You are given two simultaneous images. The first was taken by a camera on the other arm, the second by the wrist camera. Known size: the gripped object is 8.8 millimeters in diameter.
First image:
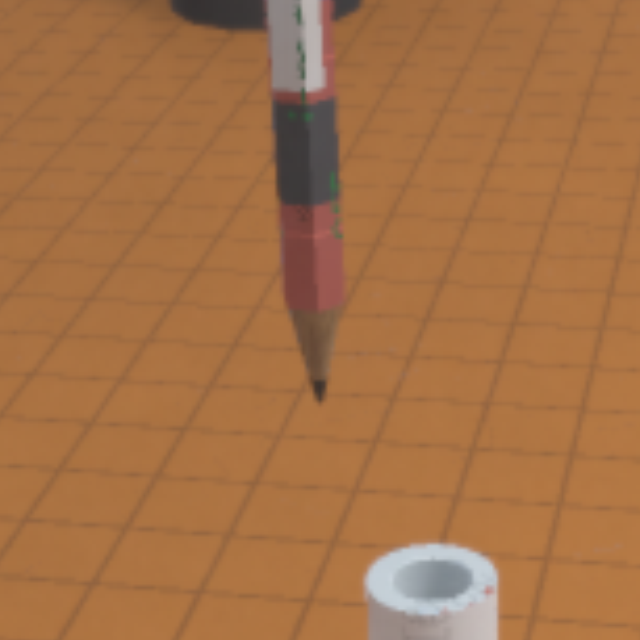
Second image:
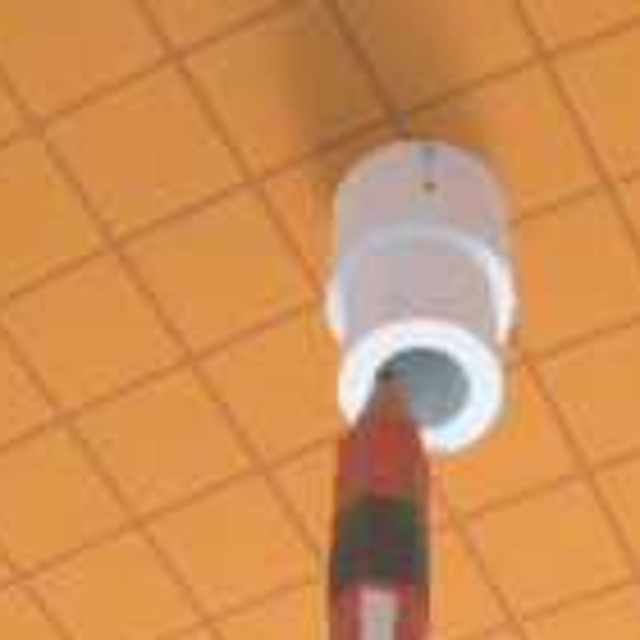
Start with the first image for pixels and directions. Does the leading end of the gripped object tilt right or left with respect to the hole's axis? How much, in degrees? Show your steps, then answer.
Leading end at [319, 401]
50 mm back along its center line: [299, 35]
If it were straight, that would be at [301, 34]
The difference has a component of 1.6 px left
At about 8.26 px/mm, that's 1.6 / 8.26 = 0.2 mm
Its back end leans asin(0.2 / 50) = 0° that way
=> 0°
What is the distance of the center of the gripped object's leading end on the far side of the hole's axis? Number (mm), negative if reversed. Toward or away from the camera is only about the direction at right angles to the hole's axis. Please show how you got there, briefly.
The first image: leading end at [319, 401], hole at [431, 578]
The second image: leading end at [386, 373], hole at [420, 389]
Let g be the gap along the axis, d the offset away from the first image's camera, and s the offset to the right in the first image
s ≈ -14.2 mm
In the first image it looks 23.9 mm out along the axis: 0.85 g + 0.53 d + 0.02 s = 23.9
In the second image it looks -1.6 mm out along the axis: 0.49 g - 0.53 d + 0.69 s = -1.6
Solving: g = 24.2 mm, d = 6.9 mm
=> 6.9
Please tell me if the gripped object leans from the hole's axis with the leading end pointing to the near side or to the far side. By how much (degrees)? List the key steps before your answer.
If it were straight, the gripped object would be seen about 63° from end-on
It's seen about 63° from end-on
Its back end leans 63 - 63 = 0°
=> 0°
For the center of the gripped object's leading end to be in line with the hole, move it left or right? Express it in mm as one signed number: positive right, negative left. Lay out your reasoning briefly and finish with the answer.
Leading end at [319, 401], hole at [431, 578]
Gap along the axis ≈ 24.1 mm
Pushed straight in, it lands at [327, 555]
Its miss has a component of 103.1 px left
Scale that way ≈ 7.27 px/mm
Offset = 103.1 / 7.27 = 14.2 mm
=> 14.2
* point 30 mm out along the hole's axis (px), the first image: [427, 381]
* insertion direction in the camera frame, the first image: [0.01, 0.87, 0.49]
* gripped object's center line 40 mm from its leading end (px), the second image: [378, 600]
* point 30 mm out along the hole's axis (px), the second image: [420, 533]
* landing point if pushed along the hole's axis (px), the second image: [388, 267]
